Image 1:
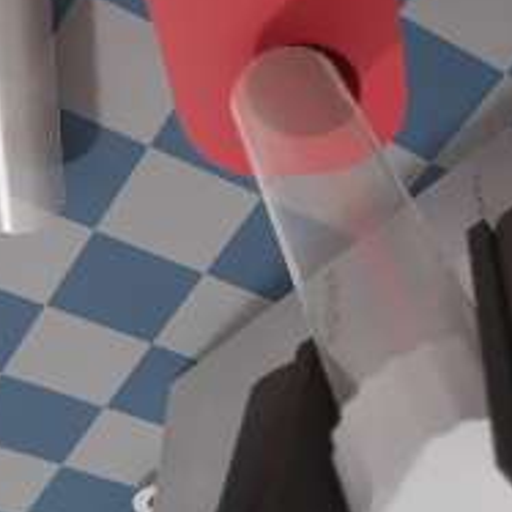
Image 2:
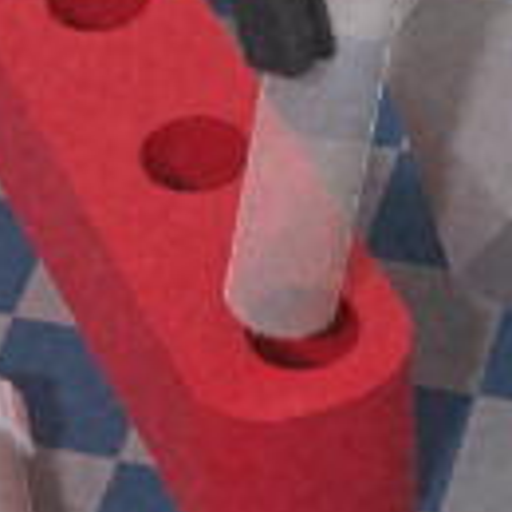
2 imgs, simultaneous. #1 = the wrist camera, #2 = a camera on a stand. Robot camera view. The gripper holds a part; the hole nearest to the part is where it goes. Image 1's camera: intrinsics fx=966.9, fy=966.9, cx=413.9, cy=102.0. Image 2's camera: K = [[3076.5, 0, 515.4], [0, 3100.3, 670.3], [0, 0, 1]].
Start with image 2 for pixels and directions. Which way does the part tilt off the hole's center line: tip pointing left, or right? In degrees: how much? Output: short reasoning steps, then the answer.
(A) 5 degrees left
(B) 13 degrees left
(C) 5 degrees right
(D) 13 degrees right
Tip at x=278, y=307
30 mm back along its center line: x=317, y=110
If it were straight, that would be at x=263, y=130
The difference has a component of 54.8 px right
At about 8.34 px/mm, that's 54.8 / 8.34 = 6.6 mm
Its rear end leans asin(6.6 / 30) = 13° that way, so its tip points left
Answer: B
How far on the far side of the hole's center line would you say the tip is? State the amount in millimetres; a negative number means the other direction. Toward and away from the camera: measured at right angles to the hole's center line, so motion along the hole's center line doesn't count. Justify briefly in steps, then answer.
Image 2: tip at x=278, y=307, hole at x=302, y=327
Image 1: tip at x=285, y=92, hole at x=304, y=91
Let g be the gap along the axis, d the offset away from image 2's camera, and s the offset to the right in image 2
s ≈ -2.8 mm
In image 2 it looks 2.6 mm out along the axis: 0.69 g + 0.72 d = 2.6
In image 1 it looks 0.2 mm out along the axis: 0.55 g - 0.82 d + 0.17 s = 0.2
Solving: g = 2.7 mm, d = 1.0 mm
Answer: +1.0
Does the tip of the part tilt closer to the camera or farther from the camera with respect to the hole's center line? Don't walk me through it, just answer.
closer
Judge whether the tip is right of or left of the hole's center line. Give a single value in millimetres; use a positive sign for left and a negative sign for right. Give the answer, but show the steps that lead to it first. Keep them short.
Tip at x=278, y=307, hole at x=302, y=327
Gap along the axis ≈ 2.7 mm
Pushed straight in, it lands at x=280, y=322
Its miss has a component of 21.7 px left
Scale that way ≈ 7.83 px/mm
Offset = 21.7 / 7.83 = 2.8 mm
Answer: +2.8
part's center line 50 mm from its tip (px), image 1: x=413, y=367
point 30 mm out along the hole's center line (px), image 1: x=303, y=248
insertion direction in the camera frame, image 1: [-0.09, -0.56, 0.82]
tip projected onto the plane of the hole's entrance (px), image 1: x=285, y=81
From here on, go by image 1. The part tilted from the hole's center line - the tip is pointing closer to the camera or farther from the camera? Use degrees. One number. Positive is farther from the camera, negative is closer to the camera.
+5
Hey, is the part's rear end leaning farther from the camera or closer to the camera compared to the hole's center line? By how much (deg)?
closer, 5 degrees
